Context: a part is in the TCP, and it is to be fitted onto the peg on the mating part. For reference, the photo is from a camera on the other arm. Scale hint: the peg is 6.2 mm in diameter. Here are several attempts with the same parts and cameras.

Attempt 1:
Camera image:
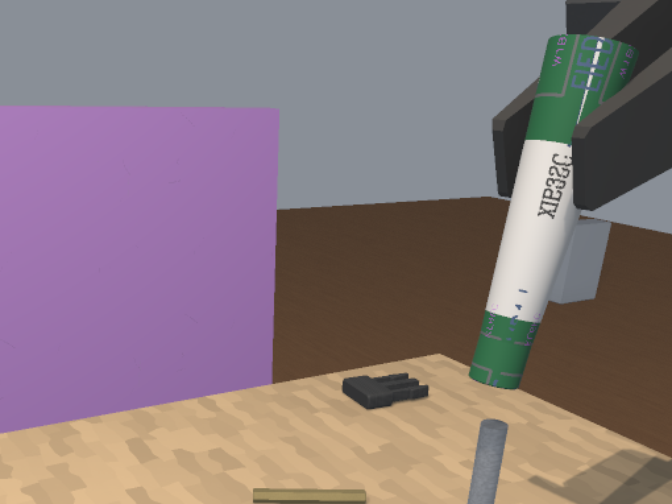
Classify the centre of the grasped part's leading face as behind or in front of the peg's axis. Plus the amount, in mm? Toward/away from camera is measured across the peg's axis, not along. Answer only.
In front, 2.6 mm
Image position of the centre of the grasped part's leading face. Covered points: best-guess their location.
(493, 382)
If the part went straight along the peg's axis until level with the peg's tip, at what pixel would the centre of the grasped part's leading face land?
(485, 427)

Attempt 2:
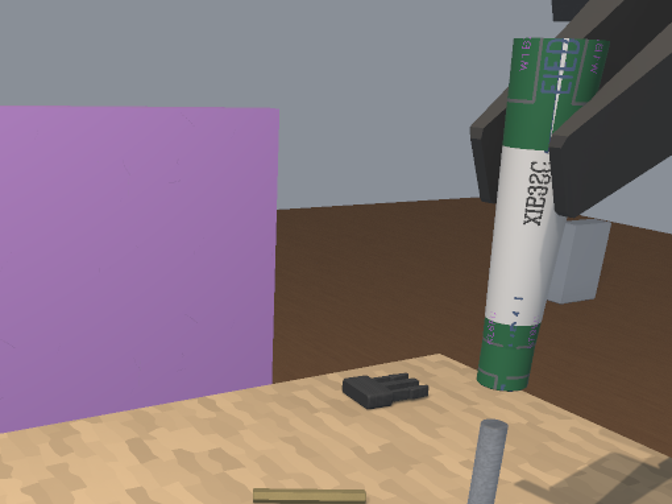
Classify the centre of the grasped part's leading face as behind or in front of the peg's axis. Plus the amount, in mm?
0.0 mm
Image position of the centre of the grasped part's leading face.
(501, 382)
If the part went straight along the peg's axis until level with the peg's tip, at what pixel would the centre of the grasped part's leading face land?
(494, 424)

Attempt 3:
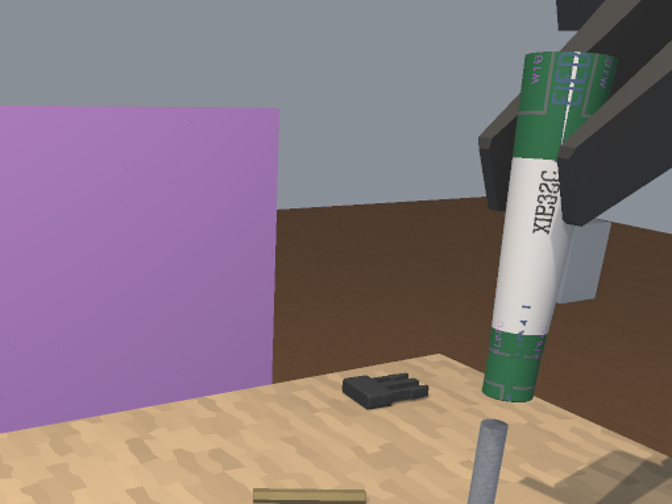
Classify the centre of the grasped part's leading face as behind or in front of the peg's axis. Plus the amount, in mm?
In front, 1.1 mm
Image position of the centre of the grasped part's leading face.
(507, 395)
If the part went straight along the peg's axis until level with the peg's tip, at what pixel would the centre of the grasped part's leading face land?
(501, 427)

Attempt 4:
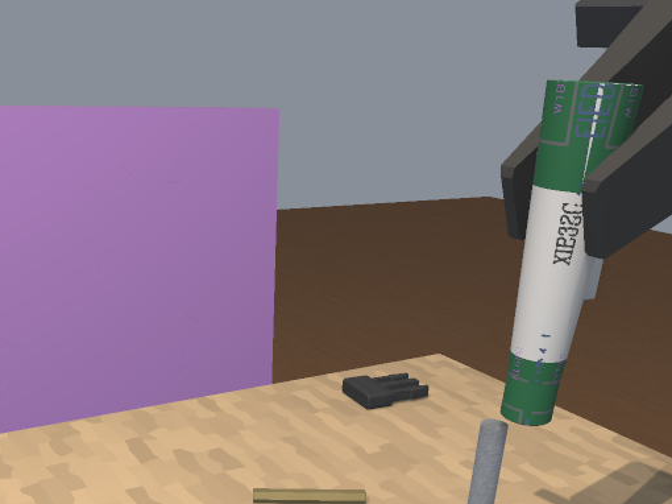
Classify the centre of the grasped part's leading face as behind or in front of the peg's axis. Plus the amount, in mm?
In front, 0.9 mm
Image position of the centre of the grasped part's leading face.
(525, 416)
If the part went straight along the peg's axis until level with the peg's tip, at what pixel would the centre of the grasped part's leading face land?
(522, 430)

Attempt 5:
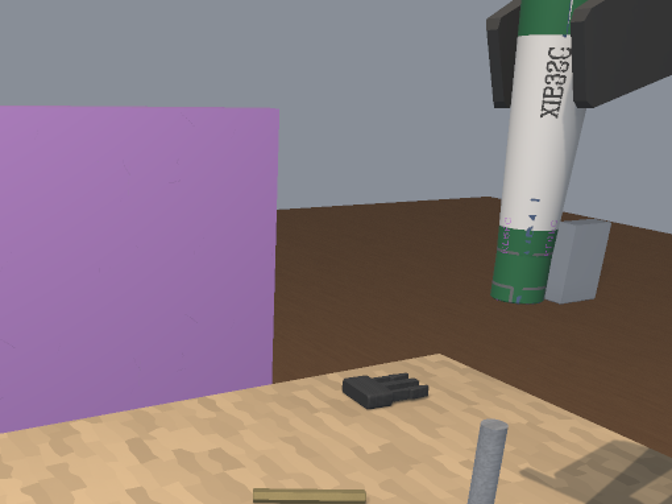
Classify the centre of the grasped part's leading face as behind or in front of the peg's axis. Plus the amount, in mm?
Behind, 1.5 mm
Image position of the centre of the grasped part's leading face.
(516, 298)
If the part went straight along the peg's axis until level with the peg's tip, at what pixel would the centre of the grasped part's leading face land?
(495, 421)

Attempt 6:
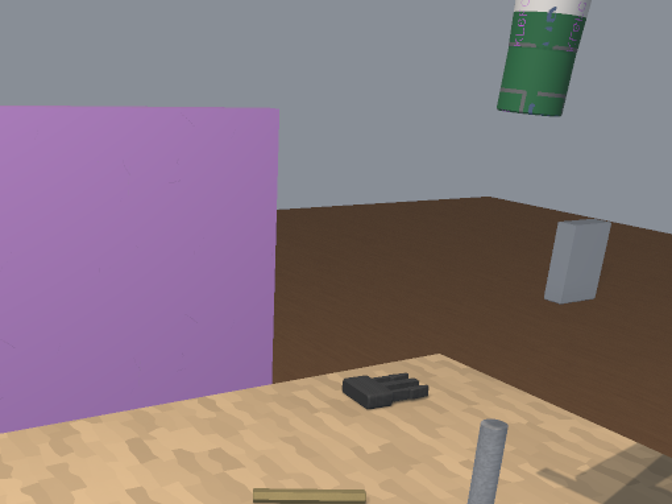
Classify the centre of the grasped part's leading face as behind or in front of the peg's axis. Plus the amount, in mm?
In front, 15.7 mm
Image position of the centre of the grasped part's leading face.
(528, 113)
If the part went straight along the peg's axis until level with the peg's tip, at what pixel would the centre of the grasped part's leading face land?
(473, 449)

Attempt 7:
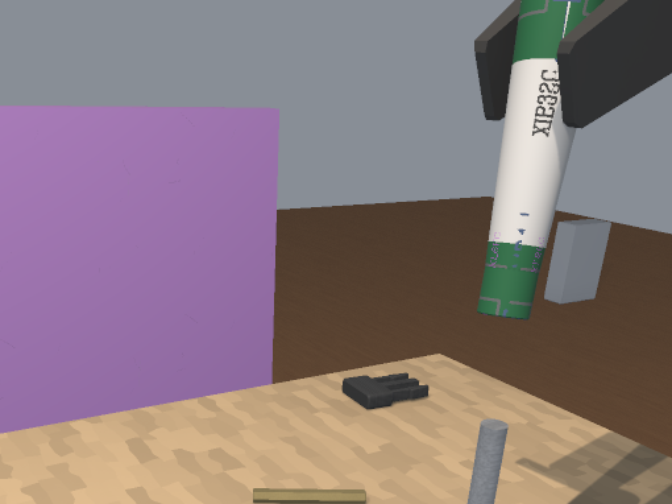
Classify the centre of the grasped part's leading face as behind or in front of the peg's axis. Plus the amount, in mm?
Behind, 0.6 mm
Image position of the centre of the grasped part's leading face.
(502, 316)
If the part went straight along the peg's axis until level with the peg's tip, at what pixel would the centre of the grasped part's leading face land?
(485, 421)
